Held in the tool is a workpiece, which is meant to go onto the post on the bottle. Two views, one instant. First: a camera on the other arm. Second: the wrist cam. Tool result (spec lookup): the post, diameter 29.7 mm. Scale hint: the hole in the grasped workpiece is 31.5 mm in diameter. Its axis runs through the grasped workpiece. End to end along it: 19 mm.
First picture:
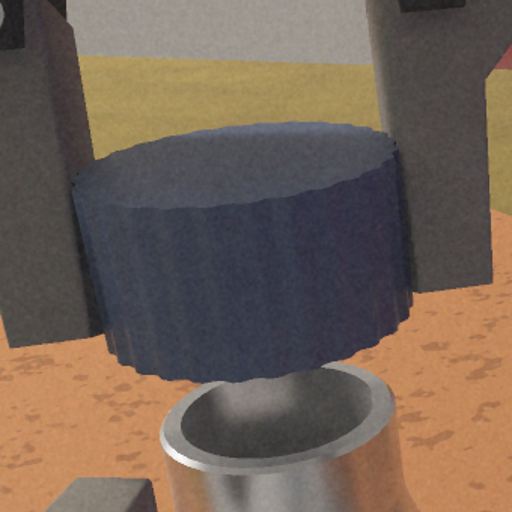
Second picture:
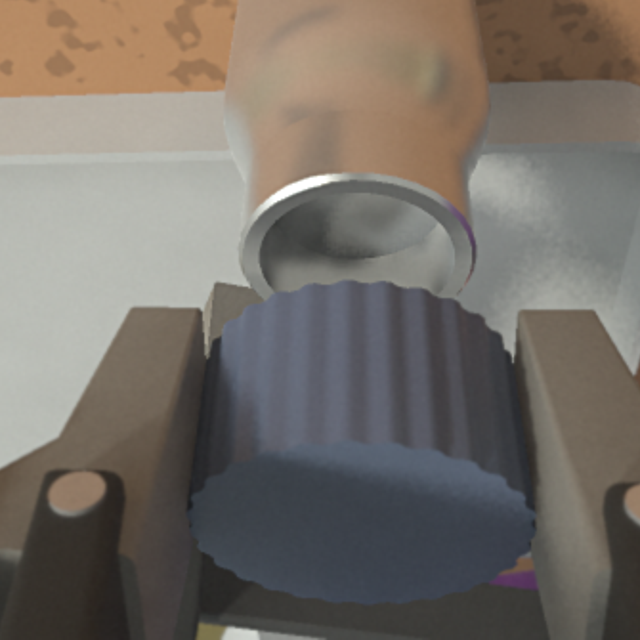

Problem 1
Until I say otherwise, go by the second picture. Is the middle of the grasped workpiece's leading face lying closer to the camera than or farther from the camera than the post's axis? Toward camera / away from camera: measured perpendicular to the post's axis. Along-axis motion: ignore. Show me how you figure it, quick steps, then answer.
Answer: The second picture: leading end at (357, 378), post at (356, 262)
The first picture: leading end at (263, 314), post at (278, 408)
Let g be the gap along the axis, d the offset away from the second picture's camera, and s the offset to the right in the second picture
s ≈ 0.1 mm
In the second picture it looks 13.5 mm out along the axis: 0.75 g + 0.66 d = 13.5
In the first picture it looks 11.2 mm out along the axis: 0.89 g - 0.45 d - 0.02 s = 11.2
Solving: g = 14.6 mm, d = 3.9 mm
Answer: farther
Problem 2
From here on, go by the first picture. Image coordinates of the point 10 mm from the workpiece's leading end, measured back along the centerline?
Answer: (250, 234)
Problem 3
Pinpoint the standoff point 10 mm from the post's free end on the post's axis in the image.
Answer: (267, 337)
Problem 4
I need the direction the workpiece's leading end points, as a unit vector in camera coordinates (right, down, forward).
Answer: [0.07, 0.91, 0.41]
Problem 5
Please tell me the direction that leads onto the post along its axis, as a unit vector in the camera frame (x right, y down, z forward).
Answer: [0.07, 0.91, 0.41]
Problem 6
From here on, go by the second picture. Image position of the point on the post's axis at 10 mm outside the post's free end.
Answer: (356, 326)
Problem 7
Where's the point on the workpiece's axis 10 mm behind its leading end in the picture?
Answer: (358, 455)
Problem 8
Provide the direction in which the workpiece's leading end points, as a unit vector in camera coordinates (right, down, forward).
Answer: [0.06, -0.69, 0.72]
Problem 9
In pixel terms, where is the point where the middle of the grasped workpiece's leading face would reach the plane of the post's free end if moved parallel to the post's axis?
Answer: (357, 282)
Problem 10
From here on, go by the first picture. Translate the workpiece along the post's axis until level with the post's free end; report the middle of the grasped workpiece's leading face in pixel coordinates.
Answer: (280, 423)
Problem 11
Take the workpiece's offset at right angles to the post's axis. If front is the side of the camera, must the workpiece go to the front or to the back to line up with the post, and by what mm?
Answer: To the back, 3.9 mm.
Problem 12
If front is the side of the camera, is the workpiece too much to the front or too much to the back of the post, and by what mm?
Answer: Too much to the front, 3.9 mm.
